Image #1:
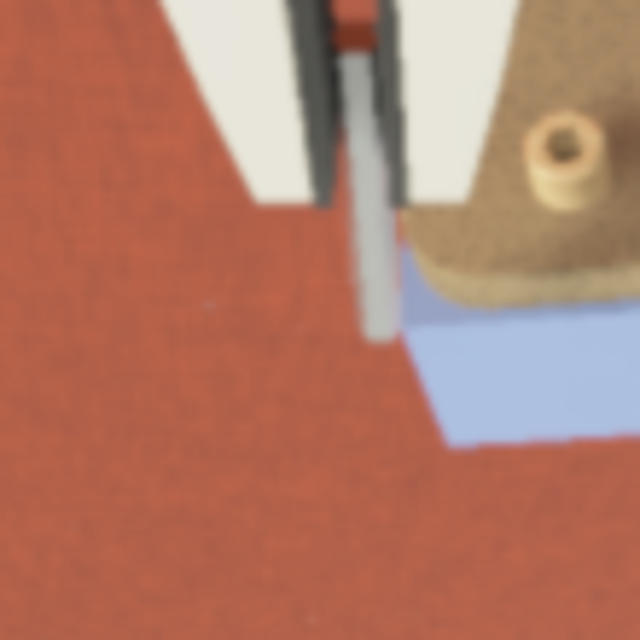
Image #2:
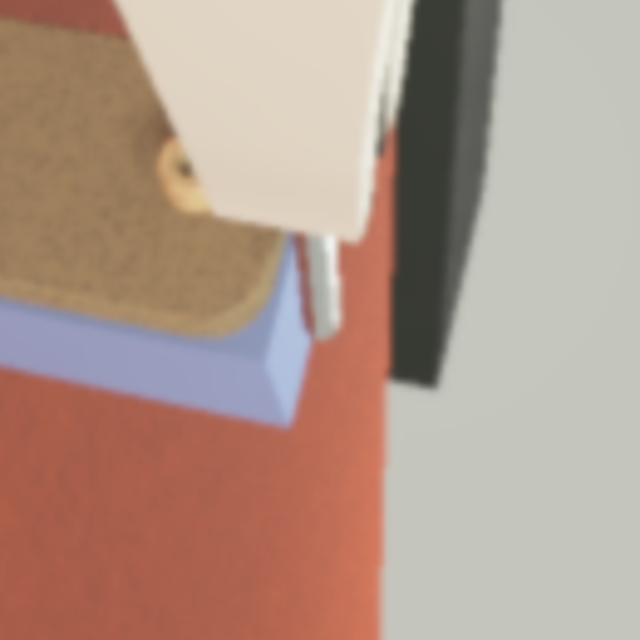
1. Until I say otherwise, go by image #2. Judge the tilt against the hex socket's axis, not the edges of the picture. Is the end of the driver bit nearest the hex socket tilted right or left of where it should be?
left

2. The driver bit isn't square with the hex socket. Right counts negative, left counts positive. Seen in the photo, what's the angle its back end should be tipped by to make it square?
4°

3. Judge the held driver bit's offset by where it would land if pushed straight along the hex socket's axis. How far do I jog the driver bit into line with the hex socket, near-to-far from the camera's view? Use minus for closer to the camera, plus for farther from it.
+23.0 mm

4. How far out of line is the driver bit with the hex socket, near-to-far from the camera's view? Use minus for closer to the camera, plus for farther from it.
-23.0 mm

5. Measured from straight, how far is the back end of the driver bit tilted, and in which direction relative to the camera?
8°, away from the camera

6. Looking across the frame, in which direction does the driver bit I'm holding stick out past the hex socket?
To the right.

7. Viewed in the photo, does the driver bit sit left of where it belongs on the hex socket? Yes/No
No
